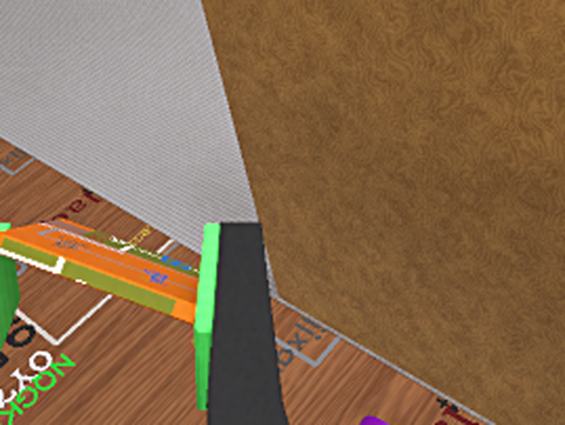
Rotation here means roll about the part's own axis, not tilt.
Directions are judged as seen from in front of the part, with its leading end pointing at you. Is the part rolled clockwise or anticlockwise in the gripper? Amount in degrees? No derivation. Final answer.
anticlockwise, 19°

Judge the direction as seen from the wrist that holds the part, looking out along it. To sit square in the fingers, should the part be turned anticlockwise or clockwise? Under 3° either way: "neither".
anticlockwise

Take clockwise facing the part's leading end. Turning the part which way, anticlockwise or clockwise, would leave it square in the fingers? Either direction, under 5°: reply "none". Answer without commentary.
clockwise

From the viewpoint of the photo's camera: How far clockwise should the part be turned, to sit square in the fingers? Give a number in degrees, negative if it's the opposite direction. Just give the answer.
-19
